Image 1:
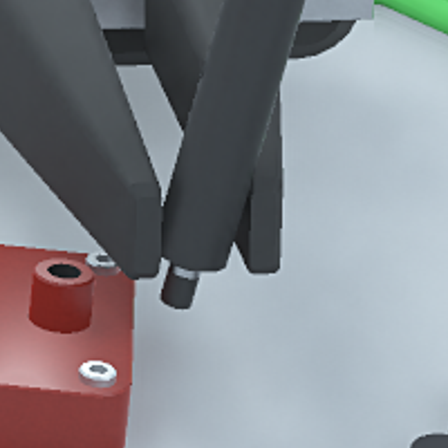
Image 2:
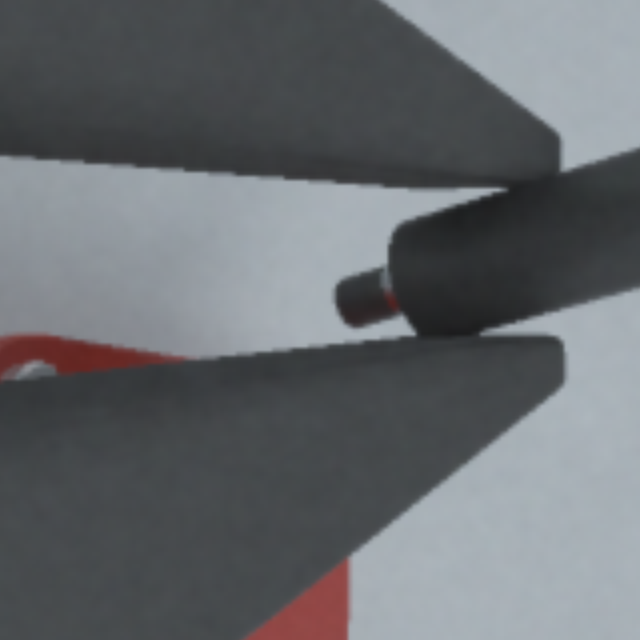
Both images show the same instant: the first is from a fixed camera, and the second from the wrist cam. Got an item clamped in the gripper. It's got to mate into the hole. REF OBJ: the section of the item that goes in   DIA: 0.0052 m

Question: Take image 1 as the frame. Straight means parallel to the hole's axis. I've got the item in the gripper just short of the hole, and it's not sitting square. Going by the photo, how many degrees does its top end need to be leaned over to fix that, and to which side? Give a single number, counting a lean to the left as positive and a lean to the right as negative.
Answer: 9°
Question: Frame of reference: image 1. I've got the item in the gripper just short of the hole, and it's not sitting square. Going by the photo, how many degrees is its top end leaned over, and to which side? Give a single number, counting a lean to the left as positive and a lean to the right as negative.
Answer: -9°
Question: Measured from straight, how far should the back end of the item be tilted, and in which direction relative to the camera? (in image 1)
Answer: 2°, toward the camera
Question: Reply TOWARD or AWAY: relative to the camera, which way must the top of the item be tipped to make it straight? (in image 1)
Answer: TOWARD
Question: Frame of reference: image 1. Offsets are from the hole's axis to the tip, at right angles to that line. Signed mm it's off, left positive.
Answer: -18 mm
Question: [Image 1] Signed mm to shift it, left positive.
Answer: 18 mm
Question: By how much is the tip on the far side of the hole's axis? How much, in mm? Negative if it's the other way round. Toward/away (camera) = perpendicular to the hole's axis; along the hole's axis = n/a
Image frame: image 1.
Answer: -9
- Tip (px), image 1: [175, 302]
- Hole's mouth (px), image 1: [64, 271]
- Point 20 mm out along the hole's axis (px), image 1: [76, 157]
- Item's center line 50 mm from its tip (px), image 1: [259, 14]
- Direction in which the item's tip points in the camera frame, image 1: [-0.23, 0.93, 0.30]
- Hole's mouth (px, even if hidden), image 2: [278, 487]
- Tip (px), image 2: [349, 303]
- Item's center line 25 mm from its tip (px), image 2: [578, 236]
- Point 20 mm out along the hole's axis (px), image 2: [480, 477]
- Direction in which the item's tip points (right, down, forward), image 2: [-0.91, 0.25, 0.33]
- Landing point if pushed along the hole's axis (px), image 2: [339, 304]
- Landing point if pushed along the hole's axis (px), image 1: [174, 308]
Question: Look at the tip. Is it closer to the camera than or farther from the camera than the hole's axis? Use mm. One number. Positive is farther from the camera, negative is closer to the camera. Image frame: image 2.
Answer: 11
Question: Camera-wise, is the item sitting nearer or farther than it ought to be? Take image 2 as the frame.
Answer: farther
